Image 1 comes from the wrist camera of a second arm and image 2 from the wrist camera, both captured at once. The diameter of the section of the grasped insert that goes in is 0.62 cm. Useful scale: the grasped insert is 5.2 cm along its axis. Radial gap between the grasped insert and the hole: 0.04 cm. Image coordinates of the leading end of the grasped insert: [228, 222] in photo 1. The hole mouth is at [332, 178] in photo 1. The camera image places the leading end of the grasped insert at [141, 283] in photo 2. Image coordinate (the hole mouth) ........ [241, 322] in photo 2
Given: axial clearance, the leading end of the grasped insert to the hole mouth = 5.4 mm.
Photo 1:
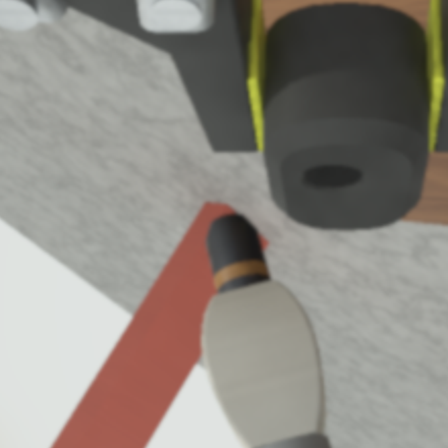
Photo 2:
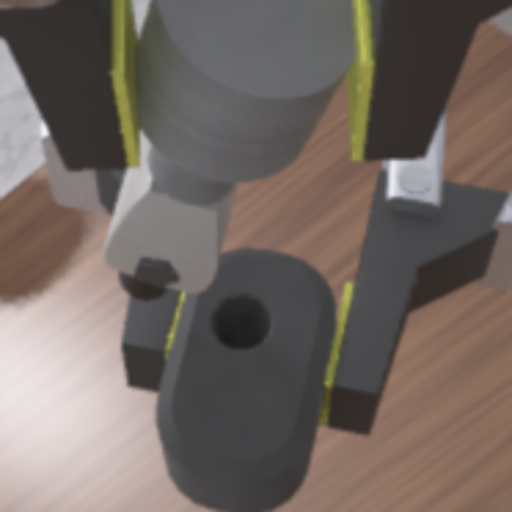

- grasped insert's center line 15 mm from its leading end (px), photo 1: [259, 342]
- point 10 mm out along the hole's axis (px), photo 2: [240, 285]
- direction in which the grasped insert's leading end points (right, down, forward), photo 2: [-0.26, 0.36, 0.89]
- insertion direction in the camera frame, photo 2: [0.01, 0.36, 0.93]
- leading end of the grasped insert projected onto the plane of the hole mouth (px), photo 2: [145, 303]
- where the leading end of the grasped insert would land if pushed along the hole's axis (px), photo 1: [229, 178]
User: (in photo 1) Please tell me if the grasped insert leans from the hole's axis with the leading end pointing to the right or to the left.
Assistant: left
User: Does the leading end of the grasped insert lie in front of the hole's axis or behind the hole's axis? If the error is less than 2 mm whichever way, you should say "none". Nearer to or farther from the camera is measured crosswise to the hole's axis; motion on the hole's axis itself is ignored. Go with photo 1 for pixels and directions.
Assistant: none
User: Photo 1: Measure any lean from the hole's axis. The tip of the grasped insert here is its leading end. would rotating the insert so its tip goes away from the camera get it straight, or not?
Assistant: no
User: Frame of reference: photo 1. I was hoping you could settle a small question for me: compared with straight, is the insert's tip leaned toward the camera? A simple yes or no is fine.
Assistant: No
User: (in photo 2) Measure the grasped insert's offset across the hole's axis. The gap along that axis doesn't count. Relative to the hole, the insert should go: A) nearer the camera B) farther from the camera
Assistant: A
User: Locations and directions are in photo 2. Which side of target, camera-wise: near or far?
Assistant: Far.
